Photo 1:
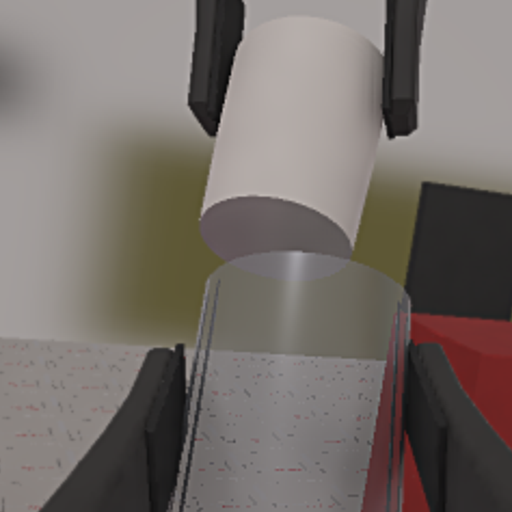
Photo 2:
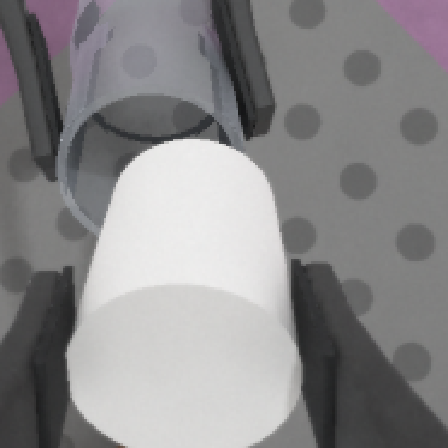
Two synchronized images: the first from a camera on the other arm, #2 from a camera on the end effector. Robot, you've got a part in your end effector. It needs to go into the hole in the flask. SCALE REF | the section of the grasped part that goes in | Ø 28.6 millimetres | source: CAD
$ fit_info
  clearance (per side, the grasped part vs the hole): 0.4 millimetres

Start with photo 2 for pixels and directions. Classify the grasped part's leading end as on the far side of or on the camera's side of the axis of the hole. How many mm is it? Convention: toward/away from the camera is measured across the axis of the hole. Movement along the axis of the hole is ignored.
Far side, 0.7 mm

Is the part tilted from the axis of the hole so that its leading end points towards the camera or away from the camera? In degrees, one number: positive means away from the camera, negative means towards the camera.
-3

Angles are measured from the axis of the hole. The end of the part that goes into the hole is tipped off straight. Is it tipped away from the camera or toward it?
toward

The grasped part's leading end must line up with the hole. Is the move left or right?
Left

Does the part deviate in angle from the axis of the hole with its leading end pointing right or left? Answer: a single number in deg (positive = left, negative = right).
-3

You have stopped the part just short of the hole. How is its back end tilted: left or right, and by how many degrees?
Left, 3°
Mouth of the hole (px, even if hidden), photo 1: (307, 300)
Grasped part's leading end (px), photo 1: (275, 241)
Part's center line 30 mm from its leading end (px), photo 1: (305, 106)
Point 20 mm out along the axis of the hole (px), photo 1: (319, 194)
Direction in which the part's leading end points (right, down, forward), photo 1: [-0.18, 0.83, -0.53]
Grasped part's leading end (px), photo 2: (193, 208)
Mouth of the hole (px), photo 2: (151, 171)
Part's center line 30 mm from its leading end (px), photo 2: (185, 334)
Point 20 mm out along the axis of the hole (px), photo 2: (149, 234)
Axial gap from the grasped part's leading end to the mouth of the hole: 11.2 mm
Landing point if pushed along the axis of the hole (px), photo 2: (191, 174)
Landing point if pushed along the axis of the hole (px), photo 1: (266, 301)

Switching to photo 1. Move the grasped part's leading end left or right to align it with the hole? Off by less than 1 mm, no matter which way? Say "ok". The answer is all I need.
Right
